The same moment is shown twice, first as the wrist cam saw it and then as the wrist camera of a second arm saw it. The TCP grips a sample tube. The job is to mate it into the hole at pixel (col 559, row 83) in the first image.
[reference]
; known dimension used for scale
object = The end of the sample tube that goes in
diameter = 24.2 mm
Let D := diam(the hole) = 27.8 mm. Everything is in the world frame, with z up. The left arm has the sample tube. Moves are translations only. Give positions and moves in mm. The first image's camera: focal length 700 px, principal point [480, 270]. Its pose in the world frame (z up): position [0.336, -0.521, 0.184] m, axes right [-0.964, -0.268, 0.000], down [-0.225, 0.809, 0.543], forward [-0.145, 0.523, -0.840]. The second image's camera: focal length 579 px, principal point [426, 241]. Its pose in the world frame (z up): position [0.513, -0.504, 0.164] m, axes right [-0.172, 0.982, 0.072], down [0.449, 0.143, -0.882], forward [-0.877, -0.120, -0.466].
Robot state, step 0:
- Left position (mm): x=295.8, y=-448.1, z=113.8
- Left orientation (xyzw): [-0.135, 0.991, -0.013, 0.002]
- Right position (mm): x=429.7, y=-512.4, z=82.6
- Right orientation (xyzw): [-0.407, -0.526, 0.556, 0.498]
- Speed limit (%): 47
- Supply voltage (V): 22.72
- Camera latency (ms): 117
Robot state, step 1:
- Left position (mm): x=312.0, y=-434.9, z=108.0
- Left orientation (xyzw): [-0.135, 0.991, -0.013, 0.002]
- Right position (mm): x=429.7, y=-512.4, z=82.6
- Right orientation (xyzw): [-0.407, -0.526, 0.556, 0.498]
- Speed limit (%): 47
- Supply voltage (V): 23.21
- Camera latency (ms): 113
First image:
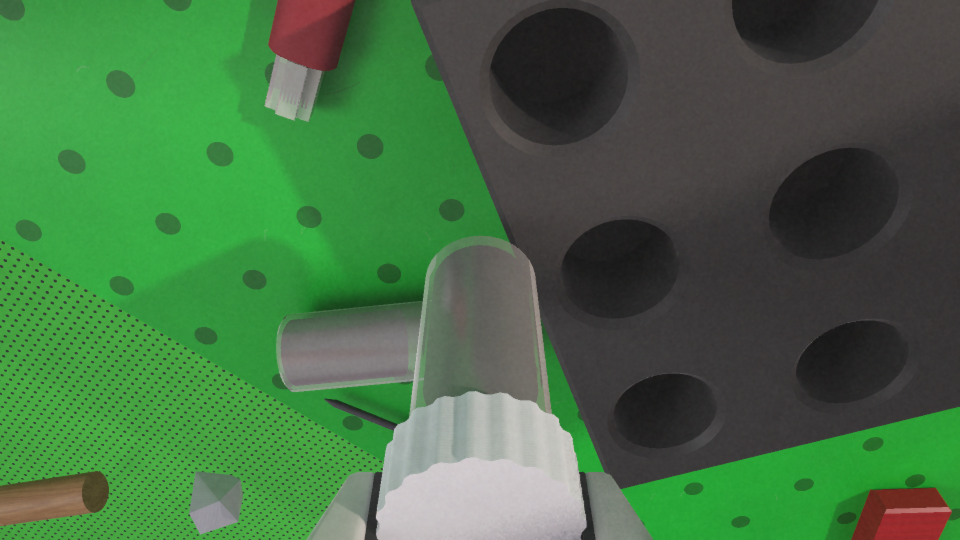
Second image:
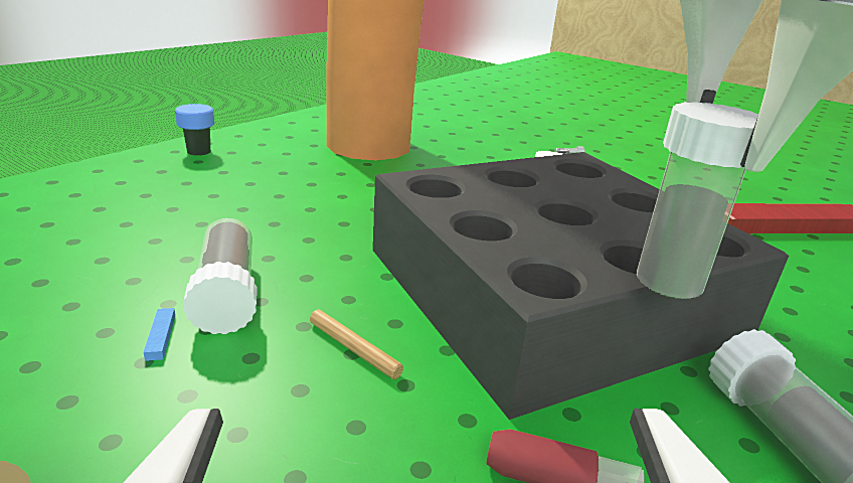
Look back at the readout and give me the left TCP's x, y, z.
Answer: x=312.0, y=-434.9, z=108.0
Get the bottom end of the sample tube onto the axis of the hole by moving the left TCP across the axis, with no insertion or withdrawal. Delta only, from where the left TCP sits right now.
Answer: x=-3.7, y=-44.5, z=0.0
